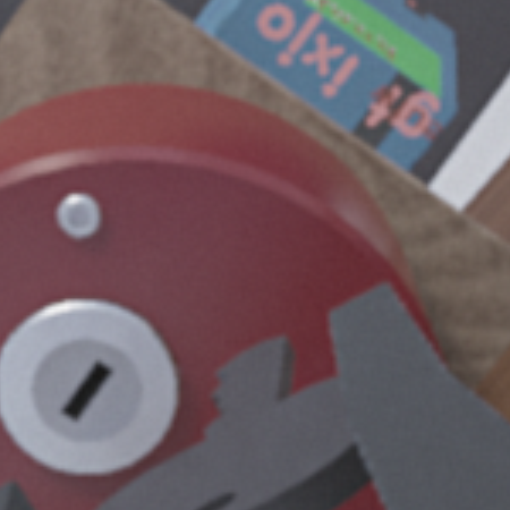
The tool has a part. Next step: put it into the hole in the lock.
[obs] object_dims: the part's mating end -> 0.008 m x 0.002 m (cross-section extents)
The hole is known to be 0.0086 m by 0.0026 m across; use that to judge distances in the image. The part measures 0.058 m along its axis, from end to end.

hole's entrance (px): (86, 391)
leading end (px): (256, 355)
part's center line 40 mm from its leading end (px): (232, 472)
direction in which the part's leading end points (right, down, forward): [0.01, -0.20, 0.98]
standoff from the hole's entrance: 44.0 mm
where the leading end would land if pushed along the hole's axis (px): (247, 240)
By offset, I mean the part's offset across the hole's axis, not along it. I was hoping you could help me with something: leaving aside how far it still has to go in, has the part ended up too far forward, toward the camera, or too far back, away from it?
forward
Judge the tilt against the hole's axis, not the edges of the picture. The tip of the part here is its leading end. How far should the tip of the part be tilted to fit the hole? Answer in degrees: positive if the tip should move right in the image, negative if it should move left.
-4.6°
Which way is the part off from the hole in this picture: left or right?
right
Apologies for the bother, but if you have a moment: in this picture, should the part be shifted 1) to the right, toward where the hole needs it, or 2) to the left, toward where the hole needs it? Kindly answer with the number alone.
2
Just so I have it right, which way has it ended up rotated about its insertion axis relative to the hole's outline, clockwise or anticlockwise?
Clockwise
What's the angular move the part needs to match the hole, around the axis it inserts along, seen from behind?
25.9 degrees counterclockwise
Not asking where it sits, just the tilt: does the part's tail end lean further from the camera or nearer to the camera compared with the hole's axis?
nearer
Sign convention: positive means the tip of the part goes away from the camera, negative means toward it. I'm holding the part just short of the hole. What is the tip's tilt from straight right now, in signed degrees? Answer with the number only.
5.2
